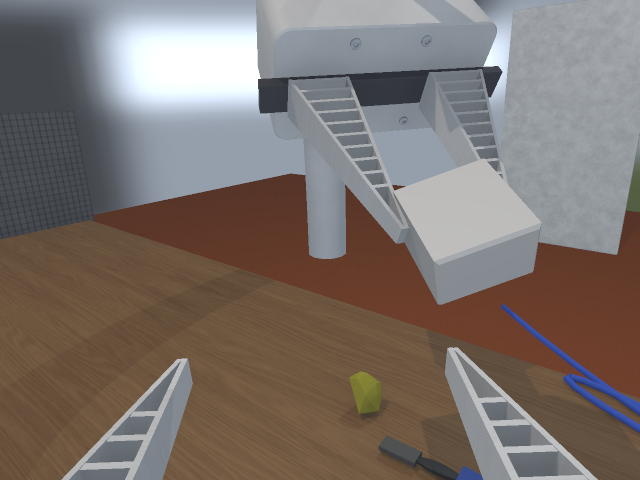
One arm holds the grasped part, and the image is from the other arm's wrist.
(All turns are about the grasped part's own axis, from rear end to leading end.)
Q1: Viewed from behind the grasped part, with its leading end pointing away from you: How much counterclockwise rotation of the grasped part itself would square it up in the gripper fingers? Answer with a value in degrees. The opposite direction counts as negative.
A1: 18
